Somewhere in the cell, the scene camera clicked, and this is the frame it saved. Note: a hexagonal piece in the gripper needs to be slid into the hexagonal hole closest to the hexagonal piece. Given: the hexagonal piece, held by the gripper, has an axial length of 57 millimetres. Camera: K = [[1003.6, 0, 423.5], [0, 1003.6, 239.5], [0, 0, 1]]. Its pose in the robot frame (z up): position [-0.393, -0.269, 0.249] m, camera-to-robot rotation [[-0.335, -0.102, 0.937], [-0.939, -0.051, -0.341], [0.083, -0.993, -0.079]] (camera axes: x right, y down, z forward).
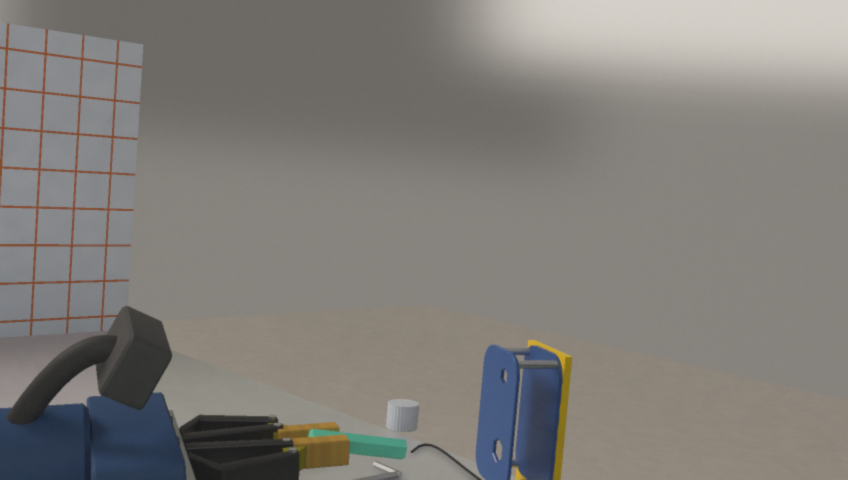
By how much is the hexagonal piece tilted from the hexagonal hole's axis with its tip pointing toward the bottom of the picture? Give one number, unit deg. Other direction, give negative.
7
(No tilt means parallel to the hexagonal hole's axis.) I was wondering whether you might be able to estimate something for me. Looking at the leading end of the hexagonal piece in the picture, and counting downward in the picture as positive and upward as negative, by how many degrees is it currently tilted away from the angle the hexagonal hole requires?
+7°
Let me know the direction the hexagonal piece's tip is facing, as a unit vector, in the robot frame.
[-0.01, -0.99, -0.13]
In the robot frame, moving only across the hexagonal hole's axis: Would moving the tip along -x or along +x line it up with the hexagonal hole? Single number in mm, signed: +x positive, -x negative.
0
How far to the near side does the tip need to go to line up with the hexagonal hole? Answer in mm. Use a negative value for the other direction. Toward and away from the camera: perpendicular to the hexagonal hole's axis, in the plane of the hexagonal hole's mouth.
0
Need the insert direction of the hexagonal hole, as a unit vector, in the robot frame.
[0.00, -1.00, 0.00]
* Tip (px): (403, 449)
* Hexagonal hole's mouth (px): (497, 450)
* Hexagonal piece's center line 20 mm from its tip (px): (371, 446)
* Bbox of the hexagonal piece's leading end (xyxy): [399, 439, 407, 459]
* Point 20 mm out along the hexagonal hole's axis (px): (466, 450)
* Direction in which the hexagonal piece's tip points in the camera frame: [0.92, 0.18, 0.34]
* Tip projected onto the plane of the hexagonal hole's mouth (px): (497, 447)
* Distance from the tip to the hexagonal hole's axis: 2 mm
